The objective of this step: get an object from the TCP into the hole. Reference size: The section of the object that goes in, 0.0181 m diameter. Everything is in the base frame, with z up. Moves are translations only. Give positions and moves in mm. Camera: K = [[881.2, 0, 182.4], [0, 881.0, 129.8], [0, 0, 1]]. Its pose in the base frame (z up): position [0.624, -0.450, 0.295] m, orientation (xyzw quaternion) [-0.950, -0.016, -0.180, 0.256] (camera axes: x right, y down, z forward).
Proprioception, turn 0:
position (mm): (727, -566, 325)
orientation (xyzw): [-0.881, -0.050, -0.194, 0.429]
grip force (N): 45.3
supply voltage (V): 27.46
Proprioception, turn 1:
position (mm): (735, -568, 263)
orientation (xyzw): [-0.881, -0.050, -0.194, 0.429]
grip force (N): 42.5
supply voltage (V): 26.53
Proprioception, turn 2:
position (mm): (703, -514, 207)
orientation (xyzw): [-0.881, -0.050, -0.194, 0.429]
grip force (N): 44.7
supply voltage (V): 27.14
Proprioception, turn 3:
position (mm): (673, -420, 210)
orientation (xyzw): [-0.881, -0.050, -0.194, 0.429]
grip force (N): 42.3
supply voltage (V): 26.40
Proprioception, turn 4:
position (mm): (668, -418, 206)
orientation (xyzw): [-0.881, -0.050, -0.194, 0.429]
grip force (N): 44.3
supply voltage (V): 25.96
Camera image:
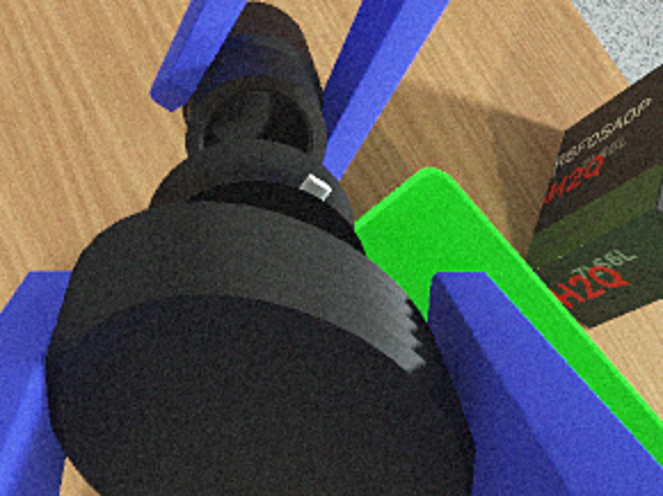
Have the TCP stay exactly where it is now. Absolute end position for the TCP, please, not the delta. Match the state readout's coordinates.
(668, -418, 206)
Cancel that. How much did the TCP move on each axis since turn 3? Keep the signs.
(-5, 2, -4)
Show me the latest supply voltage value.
25.96 V
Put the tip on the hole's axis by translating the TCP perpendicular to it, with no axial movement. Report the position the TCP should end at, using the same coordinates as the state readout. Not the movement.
(670, -419, 206)
